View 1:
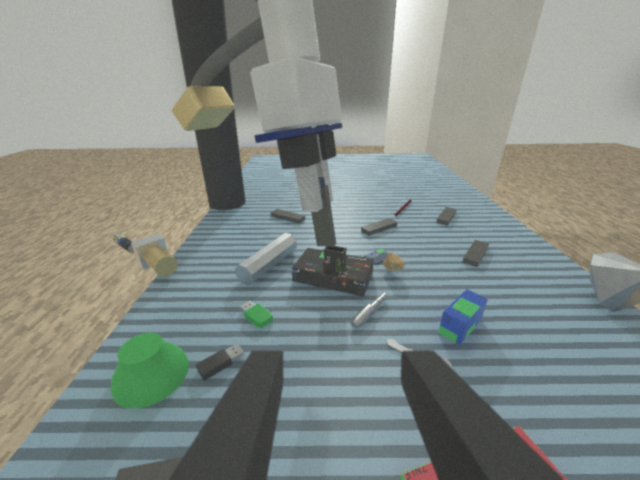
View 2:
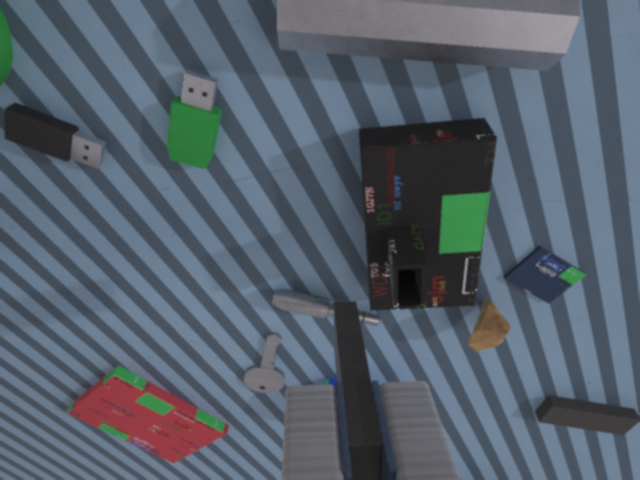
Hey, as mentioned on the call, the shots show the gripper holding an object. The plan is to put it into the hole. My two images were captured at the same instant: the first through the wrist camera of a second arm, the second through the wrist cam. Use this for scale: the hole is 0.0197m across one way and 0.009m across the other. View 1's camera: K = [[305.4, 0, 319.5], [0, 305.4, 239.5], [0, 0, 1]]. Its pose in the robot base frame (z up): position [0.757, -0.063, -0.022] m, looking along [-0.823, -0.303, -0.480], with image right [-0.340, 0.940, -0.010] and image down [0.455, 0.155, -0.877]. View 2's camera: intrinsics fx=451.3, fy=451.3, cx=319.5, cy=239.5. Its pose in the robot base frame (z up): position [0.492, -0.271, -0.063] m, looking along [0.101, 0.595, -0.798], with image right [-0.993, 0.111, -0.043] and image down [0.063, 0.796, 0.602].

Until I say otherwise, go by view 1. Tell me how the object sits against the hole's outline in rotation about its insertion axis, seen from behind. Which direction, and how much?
Clockwise, 5 degrees
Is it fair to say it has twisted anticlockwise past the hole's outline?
No
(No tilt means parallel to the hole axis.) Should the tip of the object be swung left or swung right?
It should be swung left.
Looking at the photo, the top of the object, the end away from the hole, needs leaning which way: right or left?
right
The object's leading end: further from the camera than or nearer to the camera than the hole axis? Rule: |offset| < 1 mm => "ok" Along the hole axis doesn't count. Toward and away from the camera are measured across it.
nearer
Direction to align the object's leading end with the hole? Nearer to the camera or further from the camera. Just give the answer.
further
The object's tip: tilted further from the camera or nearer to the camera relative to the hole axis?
nearer
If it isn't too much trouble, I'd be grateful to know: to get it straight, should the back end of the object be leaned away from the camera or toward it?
Toward
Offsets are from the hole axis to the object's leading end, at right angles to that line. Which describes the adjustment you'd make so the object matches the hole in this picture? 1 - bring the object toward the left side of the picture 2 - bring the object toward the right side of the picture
2
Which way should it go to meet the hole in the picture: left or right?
Right
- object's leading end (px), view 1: [326, 245]
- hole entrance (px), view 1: [335, 248]
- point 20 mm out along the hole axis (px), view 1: [335, 232]
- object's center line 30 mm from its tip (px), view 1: [322, 217]
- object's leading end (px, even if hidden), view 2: [344, 322]
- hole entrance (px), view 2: [409, 288]
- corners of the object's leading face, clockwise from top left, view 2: [334, 302], [354, 301], [354, 342], [334, 342]
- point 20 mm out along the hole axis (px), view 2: [416, 326]
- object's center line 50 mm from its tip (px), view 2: [359, 436]
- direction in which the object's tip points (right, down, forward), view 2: [-0.03, -0.43, 0.90]
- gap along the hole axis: 17.8 mm
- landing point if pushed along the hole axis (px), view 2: [344, 288]
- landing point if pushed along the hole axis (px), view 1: [326, 260]
